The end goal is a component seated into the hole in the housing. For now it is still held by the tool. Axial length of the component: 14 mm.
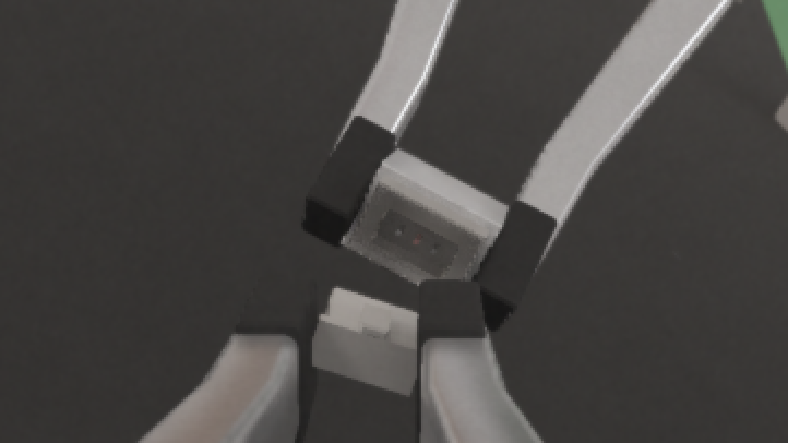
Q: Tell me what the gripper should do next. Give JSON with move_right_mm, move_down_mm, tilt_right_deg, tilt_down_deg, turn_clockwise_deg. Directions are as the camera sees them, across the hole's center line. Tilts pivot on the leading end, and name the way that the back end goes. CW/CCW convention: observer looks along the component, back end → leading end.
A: {"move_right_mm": 3.0, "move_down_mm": -5.7, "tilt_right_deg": -7, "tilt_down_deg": -4, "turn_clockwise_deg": 8}
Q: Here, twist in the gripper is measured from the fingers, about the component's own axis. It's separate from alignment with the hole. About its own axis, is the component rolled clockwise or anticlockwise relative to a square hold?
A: clockwise
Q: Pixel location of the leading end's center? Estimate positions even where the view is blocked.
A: [370, 317]
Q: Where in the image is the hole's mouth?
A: [414, 243]
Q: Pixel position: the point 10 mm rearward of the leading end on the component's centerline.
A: [366, 345]
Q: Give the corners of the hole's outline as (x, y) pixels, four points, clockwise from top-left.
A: [387, 207], [460, 246], [442, 280], [369, 241]
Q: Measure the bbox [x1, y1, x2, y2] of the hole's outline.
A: [369, 207, 460, 280]
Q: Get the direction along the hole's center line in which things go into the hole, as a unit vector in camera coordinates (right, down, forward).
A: [0.14, -0.14, 0.98]
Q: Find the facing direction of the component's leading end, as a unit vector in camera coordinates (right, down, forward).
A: [0.02, -0.22, 0.98]
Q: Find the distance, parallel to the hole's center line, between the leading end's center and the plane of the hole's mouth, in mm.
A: Hard to tell when looking along the axis: roughly 14 to 32 mm. A look from the side would help.
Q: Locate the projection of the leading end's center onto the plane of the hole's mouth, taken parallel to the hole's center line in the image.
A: [394, 279]
